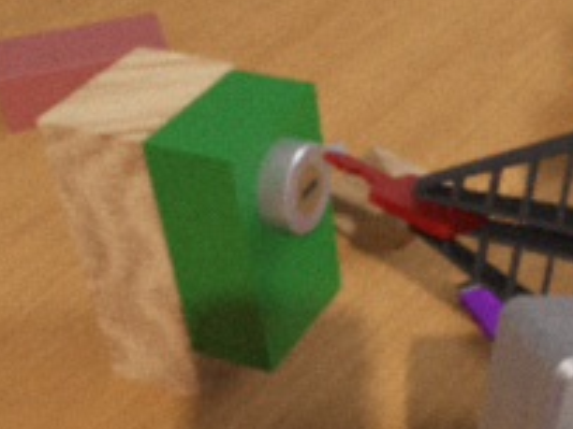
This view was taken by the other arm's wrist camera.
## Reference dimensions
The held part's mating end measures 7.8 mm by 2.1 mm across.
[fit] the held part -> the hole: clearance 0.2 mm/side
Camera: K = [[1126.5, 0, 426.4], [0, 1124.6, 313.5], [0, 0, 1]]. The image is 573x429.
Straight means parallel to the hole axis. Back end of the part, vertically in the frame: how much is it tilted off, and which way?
13°, down

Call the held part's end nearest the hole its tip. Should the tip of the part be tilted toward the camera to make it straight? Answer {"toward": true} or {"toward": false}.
{"toward": true}

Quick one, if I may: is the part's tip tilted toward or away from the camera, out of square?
Away

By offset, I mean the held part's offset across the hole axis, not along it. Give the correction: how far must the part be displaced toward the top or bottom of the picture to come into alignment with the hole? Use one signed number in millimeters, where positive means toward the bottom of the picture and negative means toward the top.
+9.6 mm
